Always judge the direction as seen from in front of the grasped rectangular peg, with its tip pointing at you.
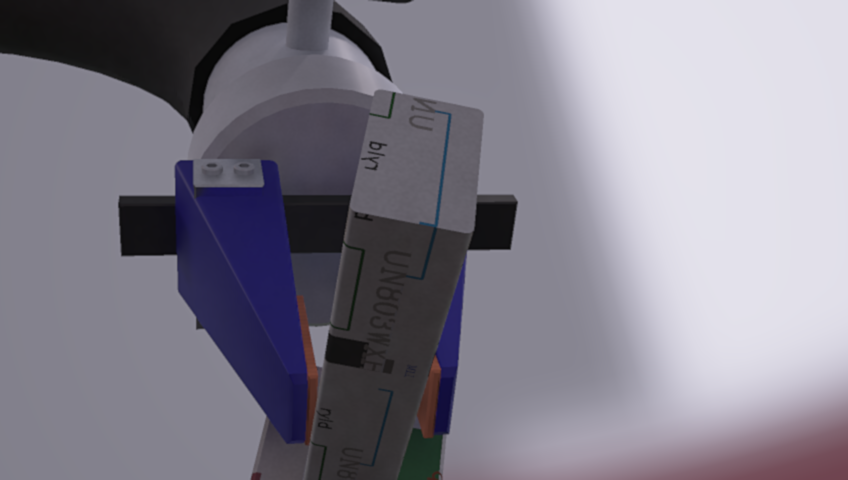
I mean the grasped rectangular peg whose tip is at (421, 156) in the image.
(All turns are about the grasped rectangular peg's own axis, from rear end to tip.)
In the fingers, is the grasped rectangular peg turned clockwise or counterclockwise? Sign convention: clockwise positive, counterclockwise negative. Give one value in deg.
15.1
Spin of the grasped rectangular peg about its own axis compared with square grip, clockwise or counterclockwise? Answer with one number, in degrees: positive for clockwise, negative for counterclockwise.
15.1
